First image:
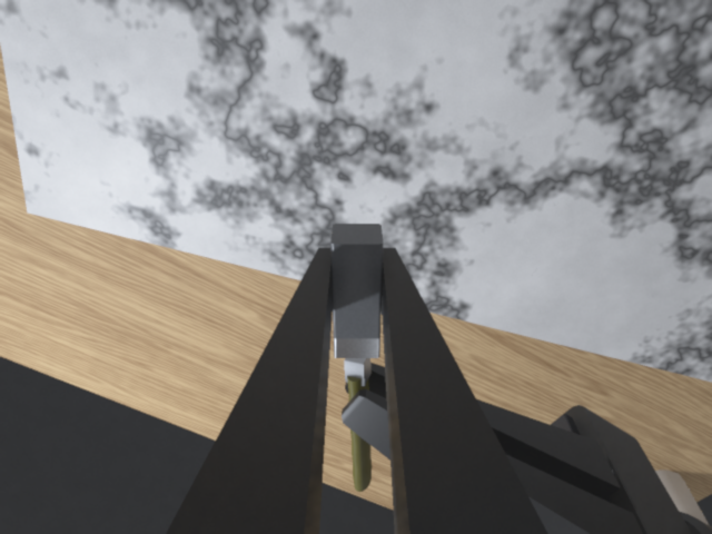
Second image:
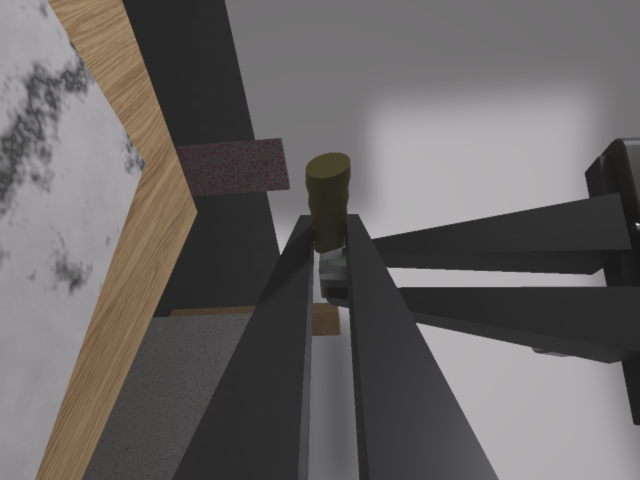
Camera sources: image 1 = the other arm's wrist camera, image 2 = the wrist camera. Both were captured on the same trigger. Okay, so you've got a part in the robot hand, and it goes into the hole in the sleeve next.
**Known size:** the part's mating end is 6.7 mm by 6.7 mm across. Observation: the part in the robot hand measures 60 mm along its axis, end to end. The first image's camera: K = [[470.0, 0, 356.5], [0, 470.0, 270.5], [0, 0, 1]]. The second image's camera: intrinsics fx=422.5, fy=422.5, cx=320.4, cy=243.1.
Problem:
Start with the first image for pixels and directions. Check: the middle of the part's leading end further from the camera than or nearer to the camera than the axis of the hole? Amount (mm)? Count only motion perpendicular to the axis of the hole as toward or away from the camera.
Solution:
3.1 mm further
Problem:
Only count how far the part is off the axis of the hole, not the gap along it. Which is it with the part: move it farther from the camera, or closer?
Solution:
Move it closer to the camera, 3.1 mm.
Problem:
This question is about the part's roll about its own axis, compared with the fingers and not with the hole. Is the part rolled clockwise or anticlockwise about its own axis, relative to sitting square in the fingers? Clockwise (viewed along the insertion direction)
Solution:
Anticlockwise
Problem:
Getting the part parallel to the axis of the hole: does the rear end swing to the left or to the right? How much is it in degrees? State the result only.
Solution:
2° left
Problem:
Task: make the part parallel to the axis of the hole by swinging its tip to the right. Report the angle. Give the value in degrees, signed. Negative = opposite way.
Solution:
2
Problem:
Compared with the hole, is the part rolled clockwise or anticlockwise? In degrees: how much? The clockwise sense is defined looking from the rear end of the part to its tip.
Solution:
21° anticlockwise
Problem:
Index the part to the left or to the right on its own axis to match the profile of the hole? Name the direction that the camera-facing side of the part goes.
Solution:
Right
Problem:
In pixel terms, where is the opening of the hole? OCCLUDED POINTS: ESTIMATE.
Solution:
[357, 344]
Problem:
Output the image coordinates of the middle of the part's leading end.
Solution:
[357, 355]
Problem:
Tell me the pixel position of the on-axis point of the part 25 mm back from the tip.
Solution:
[359, 412]
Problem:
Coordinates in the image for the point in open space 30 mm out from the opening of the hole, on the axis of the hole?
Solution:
[357, 414]
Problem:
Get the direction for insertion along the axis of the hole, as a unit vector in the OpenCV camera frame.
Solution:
[0.00, -0.88, -0.47]
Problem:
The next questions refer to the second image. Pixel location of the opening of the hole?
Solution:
[338, 256]
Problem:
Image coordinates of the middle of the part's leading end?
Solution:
[329, 249]
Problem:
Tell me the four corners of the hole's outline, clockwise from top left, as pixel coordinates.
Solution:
[328, 247], [348, 247], [347, 266], [328, 265]
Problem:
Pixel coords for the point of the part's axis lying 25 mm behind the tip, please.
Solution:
[329, 223]
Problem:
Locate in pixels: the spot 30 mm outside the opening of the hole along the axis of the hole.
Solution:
[339, 224]
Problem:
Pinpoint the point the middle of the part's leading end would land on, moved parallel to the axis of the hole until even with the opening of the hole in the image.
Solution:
[329, 256]
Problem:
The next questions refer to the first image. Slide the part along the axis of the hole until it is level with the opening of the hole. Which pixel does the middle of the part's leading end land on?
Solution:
[357, 338]
